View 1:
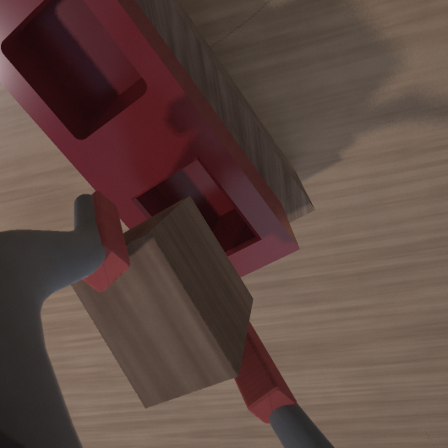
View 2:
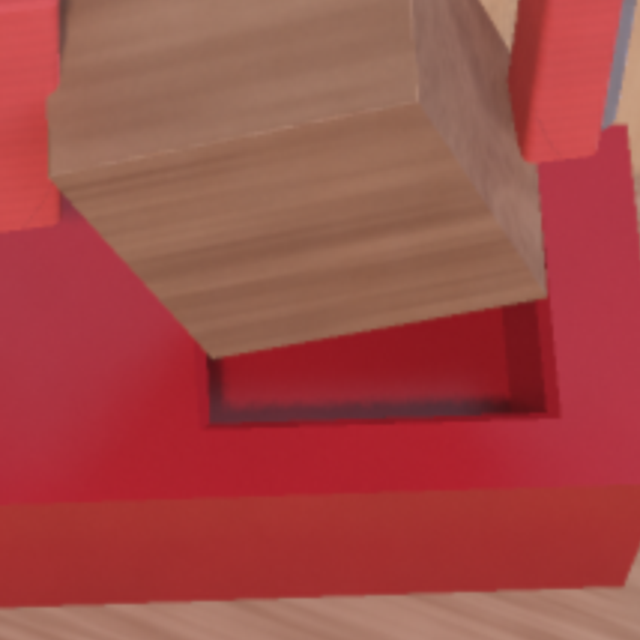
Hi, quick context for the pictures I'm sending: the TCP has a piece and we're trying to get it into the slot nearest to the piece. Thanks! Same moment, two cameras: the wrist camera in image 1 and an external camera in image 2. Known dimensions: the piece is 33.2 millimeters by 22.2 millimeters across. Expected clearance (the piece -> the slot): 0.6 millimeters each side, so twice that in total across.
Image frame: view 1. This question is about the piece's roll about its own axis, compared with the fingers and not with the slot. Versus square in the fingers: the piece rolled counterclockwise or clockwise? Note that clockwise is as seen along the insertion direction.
Clockwise
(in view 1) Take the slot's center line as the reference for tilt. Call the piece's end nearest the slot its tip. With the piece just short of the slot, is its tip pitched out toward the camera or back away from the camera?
Back away from the camera
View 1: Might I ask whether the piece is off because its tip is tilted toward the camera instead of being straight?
No
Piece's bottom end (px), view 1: [186, 263]
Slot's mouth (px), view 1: [196, 219]
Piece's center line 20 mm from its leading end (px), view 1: [170, 288]
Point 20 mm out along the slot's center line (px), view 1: [198, 254]
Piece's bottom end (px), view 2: [371, 223]
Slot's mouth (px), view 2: [372, 308]
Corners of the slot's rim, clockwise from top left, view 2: [198, 211], [528, 202], [548, 407], [210, 418]
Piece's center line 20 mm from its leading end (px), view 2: [305, 133]
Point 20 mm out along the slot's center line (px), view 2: [388, 219]
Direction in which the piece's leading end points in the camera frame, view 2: [0.33, 0.33, 0.88]
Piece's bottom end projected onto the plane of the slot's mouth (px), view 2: [352, 334]
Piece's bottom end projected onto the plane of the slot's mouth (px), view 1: [184, 218]
